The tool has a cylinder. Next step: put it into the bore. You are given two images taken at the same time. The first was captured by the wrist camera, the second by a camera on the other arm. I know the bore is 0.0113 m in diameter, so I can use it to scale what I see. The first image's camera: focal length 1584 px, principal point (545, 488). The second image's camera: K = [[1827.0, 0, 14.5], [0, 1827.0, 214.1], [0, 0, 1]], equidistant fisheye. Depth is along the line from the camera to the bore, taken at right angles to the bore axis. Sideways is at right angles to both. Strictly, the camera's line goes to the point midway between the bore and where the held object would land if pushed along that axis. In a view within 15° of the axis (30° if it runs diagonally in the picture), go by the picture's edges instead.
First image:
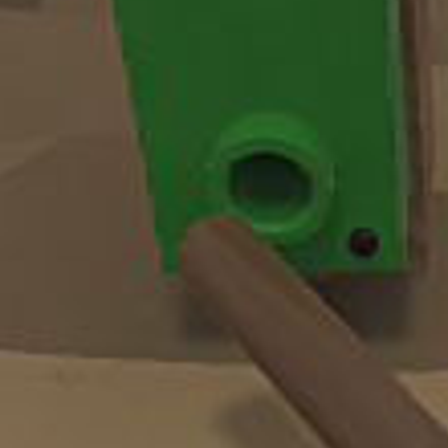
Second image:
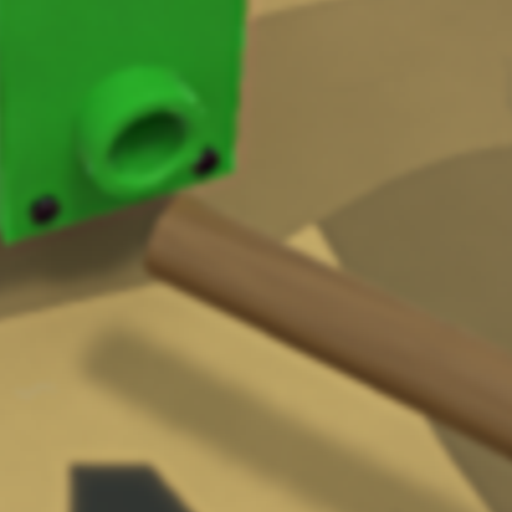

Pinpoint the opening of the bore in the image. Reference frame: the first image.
(269, 192)
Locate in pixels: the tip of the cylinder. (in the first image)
(216, 252)
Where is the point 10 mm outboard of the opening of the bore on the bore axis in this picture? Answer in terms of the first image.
(261, 234)
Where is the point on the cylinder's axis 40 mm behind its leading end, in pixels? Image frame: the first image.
(369, 421)
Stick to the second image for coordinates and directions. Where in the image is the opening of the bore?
(150, 148)
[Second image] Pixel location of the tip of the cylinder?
(169, 236)
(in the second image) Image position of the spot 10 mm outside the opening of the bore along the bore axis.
(183, 200)
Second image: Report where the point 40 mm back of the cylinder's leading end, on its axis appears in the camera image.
(457, 380)
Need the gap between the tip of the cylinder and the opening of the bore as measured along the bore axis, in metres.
0.016 m
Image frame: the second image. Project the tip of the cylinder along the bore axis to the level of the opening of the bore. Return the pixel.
(116, 150)
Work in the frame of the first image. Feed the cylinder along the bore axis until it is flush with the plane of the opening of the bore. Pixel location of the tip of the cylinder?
(231, 183)
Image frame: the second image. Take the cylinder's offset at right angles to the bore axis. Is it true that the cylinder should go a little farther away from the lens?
Yes
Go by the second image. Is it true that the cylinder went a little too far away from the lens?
No
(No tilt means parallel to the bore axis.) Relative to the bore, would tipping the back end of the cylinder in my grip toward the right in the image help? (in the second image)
No
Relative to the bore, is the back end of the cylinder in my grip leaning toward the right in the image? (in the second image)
Yes
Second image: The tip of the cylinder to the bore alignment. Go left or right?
Right
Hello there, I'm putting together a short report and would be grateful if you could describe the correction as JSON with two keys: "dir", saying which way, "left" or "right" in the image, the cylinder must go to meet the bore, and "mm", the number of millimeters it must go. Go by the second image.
{"dir": "right", "mm": 4}
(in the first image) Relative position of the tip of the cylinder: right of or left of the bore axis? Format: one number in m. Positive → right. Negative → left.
-0.005
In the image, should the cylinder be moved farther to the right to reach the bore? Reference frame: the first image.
Yes
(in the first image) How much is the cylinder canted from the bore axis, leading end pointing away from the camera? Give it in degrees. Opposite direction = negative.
10.7
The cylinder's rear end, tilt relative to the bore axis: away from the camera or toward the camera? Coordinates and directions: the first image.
Toward
